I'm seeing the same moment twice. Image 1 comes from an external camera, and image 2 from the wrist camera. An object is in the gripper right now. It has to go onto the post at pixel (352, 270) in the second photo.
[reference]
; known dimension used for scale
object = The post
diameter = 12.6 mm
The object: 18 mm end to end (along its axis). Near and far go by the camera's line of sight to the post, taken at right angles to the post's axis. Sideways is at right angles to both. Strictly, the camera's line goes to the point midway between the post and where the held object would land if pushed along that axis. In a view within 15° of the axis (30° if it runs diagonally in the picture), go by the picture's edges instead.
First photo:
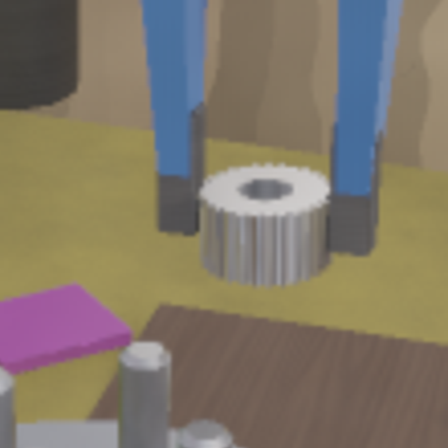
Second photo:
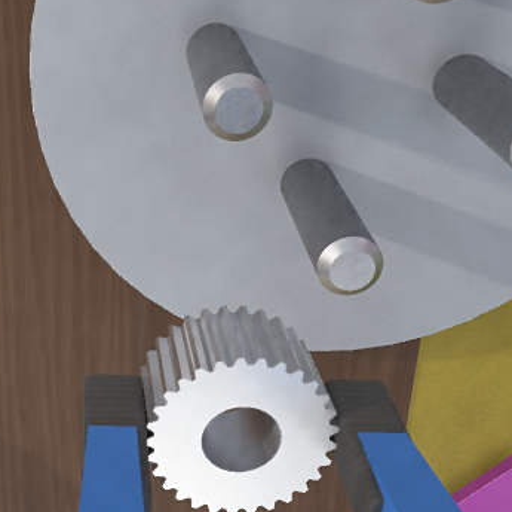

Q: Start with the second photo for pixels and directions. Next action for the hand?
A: Swing the object's rear end 2.6° to the left, pivoting on its leading end. Move the object 28.2 mm to the right and 1.1 mm toward the viewer. Then slide it straight on.
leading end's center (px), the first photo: x=265, y=258
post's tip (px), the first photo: x=145, y=349
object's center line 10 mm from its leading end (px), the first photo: x=265, y=220
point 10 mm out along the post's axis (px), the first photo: x=145, y=313
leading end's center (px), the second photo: x=224, y=382
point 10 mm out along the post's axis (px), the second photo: x=364, y=293
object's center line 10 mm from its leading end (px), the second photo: x=233, y=413
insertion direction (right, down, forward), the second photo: [0.09, -0.46, 0.88]
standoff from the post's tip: 23.4 mm
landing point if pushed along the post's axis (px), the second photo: x=213, y=320
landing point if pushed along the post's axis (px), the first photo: x=261, y=345
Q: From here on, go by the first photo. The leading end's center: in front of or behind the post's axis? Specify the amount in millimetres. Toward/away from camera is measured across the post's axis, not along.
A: behind, 4.2 mm
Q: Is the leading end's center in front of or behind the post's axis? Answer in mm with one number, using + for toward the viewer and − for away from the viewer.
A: -4.2
